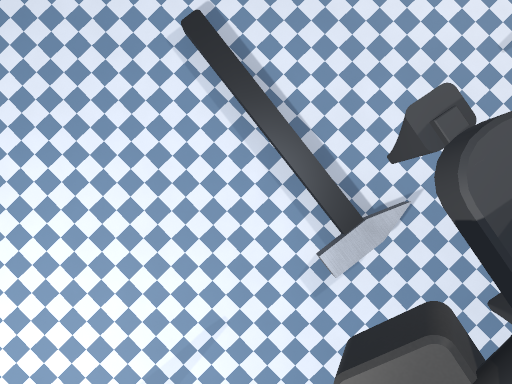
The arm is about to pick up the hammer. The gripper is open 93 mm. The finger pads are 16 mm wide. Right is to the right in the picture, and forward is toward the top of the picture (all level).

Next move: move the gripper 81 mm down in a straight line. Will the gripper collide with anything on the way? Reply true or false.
false
